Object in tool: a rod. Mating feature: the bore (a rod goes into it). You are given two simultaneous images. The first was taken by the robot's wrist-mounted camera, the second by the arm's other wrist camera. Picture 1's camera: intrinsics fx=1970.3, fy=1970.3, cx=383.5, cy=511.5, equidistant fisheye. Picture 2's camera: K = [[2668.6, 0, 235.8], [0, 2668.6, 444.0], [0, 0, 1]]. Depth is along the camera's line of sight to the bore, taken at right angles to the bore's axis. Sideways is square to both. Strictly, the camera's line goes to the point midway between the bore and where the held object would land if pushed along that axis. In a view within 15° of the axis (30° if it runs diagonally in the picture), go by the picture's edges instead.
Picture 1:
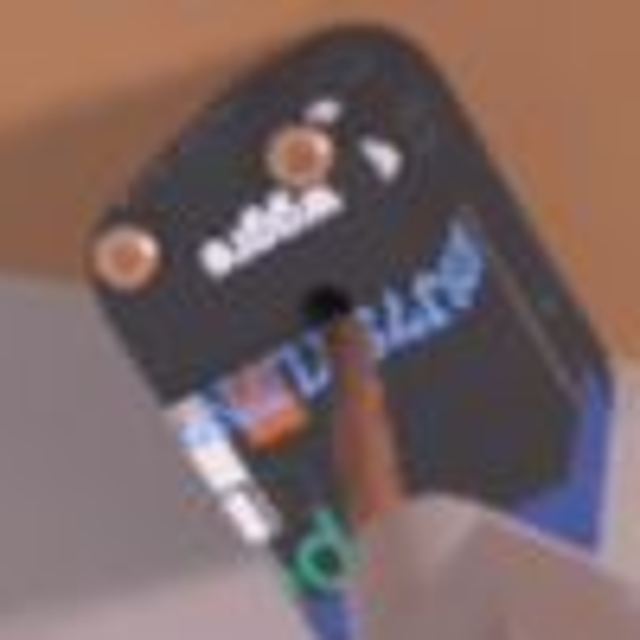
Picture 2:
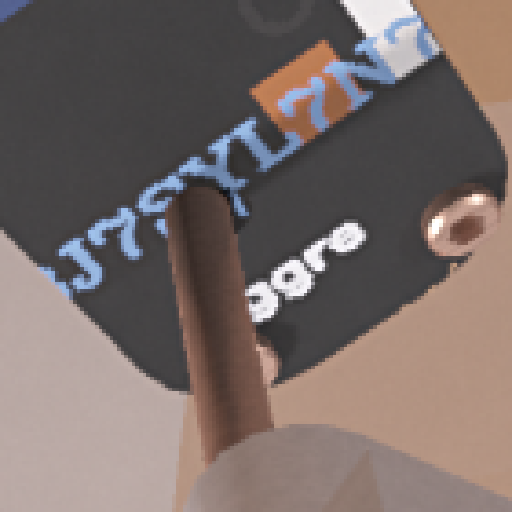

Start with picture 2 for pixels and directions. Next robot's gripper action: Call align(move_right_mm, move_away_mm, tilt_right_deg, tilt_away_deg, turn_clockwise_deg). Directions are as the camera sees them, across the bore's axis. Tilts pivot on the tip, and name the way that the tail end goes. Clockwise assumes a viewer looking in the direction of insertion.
align(1.0, 2.2, 9, 16, 0)

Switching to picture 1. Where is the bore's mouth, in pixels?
[326, 312]

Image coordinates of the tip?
[343, 333]

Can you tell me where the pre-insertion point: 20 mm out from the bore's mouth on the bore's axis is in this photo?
[284, 392]

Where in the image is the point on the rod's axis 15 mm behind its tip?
[360, 425]

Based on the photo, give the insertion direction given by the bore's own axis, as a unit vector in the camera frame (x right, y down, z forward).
[0.14, -0.42, 0.90]

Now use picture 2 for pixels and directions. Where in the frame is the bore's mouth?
[216, 216]

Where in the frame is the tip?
[196, 210]

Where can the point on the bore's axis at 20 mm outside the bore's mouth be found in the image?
[325, 424]

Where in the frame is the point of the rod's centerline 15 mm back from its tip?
[219, 335]

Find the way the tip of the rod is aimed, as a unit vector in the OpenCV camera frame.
[-0.11, -0.59, 0.80]

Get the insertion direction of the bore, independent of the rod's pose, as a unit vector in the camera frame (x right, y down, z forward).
[-0.35, -0.70, 0.62]

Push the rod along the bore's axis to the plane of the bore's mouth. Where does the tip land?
[192, 203]

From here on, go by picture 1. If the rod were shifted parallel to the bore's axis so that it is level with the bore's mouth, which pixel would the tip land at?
[345, 330]
